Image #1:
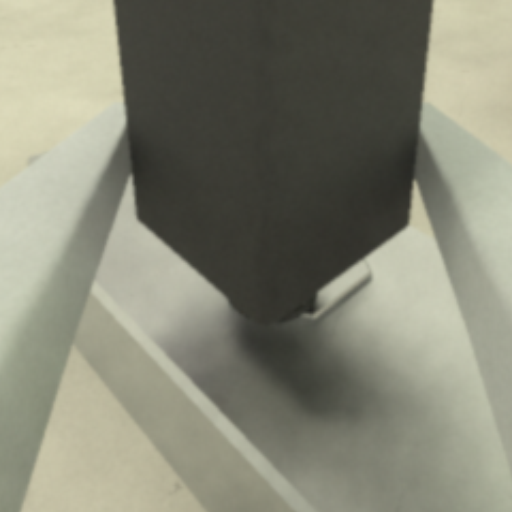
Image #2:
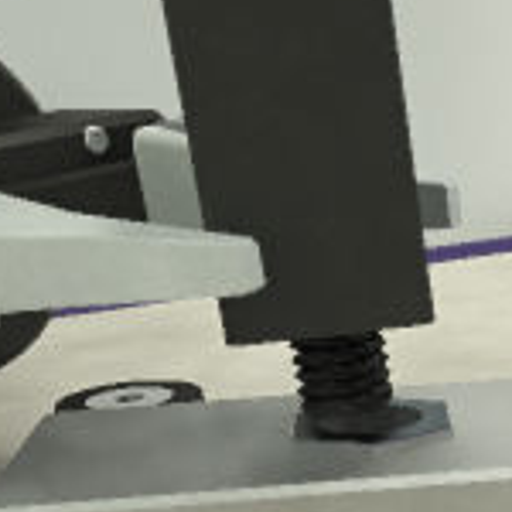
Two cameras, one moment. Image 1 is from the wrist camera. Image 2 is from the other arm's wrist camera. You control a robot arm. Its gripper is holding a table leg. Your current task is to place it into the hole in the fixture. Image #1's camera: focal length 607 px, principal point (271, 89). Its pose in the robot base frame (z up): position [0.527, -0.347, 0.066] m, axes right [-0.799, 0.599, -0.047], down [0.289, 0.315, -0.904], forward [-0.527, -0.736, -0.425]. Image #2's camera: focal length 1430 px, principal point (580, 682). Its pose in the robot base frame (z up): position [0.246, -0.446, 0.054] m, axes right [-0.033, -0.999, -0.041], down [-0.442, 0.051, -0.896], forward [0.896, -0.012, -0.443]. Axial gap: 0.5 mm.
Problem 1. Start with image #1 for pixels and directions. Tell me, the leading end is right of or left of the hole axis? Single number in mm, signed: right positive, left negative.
-4
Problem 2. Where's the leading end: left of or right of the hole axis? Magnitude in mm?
Left, 4 mm
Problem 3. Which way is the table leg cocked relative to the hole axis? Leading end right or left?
Left
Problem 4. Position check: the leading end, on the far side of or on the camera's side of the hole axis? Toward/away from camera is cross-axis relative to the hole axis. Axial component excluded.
Camera's side
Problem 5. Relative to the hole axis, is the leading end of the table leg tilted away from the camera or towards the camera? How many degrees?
Away, 1 degree
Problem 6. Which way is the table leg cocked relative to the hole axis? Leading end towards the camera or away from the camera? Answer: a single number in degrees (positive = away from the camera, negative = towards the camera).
1
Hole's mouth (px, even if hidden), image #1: (291, 257)
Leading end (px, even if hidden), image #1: (271, 289)
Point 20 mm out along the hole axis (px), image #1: (287, 164)
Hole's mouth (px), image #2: (371, 418)
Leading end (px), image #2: (347, 404)
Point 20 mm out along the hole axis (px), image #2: (357, 293)
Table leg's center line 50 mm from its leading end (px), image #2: (295, 81)
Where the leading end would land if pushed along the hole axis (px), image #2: (347, 407)
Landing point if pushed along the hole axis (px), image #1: (272, 292)
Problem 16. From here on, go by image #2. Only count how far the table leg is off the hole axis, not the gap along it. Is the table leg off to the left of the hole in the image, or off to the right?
It's off to the left.
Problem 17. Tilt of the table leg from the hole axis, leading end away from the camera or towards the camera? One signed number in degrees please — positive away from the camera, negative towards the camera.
1
